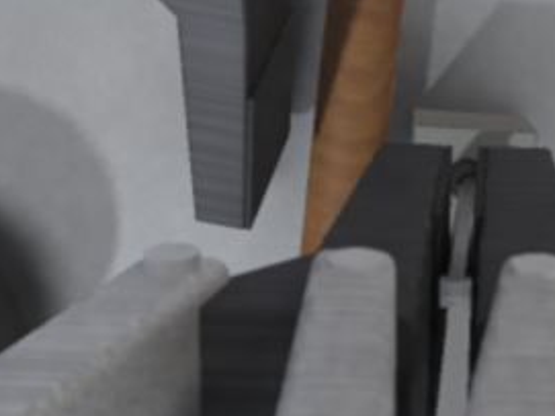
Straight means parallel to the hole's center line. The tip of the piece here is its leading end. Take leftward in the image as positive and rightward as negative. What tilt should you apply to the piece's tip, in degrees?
6°
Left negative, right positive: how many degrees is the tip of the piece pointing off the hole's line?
6°
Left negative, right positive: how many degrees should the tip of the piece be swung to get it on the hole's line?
-6°
